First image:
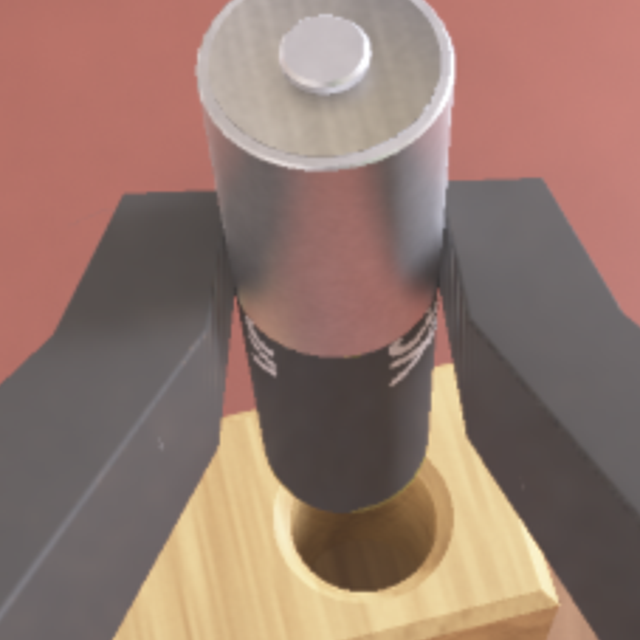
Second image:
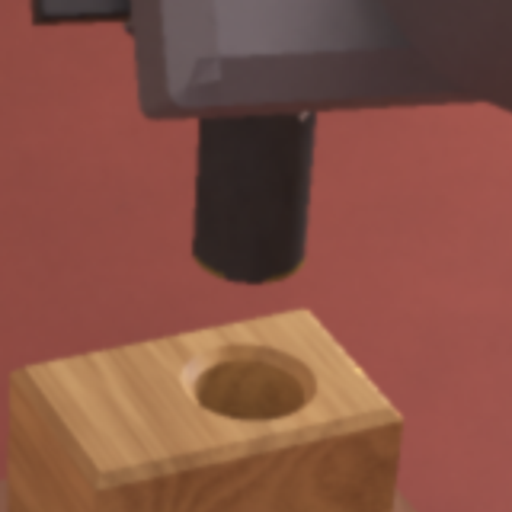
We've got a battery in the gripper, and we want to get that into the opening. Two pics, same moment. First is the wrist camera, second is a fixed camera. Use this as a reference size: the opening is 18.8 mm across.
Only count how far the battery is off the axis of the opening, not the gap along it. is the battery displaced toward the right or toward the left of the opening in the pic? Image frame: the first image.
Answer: toward the left
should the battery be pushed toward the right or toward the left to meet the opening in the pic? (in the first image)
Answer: toward the right
